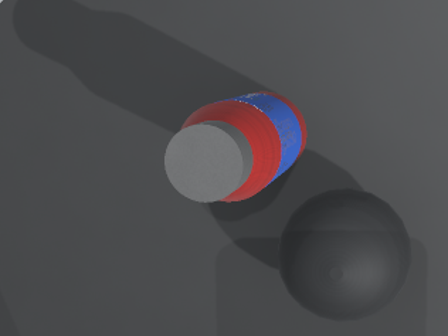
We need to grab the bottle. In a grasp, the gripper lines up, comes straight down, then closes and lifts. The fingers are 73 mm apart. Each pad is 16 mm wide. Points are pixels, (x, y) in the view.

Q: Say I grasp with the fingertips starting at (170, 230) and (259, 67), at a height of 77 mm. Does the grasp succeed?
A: Yes.
